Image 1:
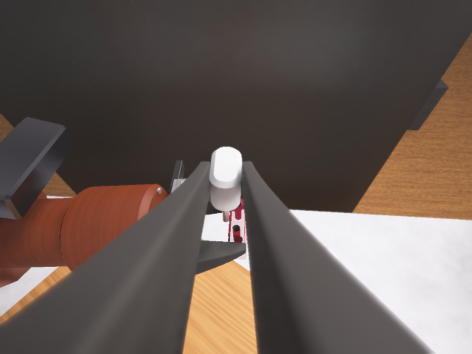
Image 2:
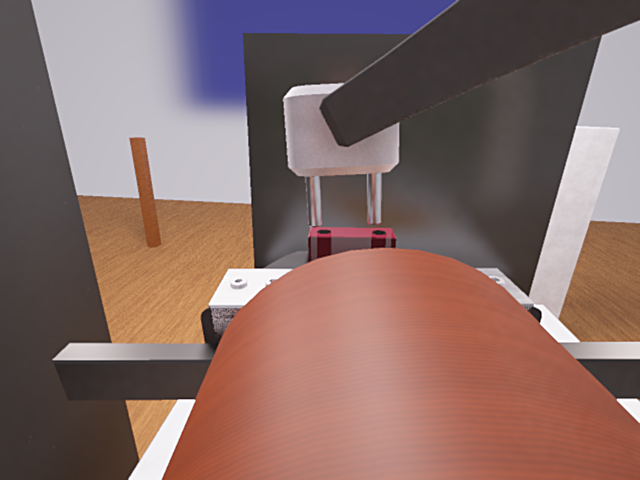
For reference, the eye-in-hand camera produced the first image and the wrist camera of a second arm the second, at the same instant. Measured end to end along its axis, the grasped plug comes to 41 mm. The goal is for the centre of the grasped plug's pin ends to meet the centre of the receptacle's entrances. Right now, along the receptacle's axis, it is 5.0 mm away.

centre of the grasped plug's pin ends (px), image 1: [226, 208]
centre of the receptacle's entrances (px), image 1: [237, 215]
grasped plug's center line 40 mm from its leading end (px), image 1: [226, 163]
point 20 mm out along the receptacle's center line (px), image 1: [235, 197]
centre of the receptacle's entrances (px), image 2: [351, 232]
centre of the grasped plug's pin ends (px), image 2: [344, 224]
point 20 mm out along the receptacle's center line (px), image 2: [353, 174]
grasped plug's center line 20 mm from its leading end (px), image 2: [342, 161]
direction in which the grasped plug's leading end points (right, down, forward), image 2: [0.05, 0.95, 0.30]
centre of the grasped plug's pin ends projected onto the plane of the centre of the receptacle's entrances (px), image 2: [344, 239]
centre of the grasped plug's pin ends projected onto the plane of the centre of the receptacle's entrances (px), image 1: [226, 212]

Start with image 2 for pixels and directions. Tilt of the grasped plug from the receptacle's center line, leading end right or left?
right

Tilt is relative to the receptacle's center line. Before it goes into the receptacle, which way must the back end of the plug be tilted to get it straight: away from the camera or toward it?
The back end must be tilted 3° toward the camera.

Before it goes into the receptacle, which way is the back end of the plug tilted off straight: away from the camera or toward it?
The back end is tilted 3° away from the camera.

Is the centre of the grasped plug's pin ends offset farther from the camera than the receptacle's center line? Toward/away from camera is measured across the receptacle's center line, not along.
no

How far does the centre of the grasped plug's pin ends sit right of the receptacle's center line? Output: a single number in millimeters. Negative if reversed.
-2.3

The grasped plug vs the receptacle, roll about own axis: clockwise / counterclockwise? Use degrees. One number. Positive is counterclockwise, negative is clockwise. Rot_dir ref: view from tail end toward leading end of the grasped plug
+3
